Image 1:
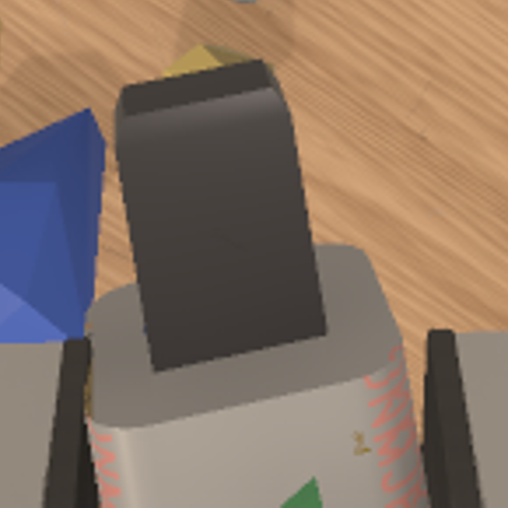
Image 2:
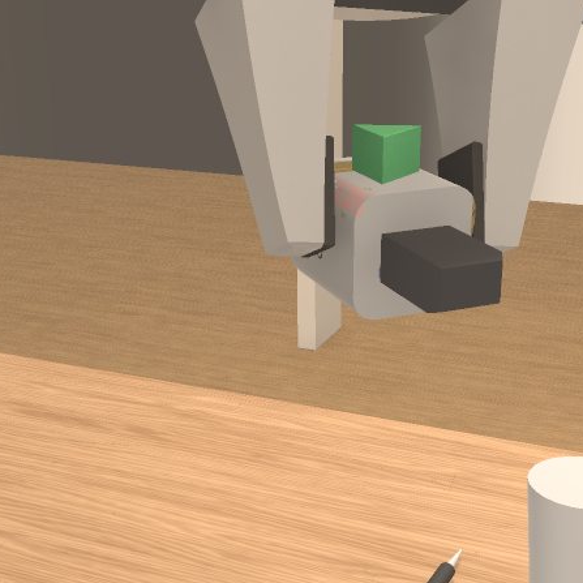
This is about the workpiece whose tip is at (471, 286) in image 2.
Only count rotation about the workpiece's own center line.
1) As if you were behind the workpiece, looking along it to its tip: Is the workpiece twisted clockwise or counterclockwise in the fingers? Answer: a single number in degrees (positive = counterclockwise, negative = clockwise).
-6

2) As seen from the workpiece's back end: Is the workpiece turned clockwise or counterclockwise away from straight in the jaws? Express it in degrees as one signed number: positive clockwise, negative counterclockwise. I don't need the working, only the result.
6

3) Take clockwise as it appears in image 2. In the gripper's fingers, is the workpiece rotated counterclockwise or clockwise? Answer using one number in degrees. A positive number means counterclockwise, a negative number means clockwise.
6
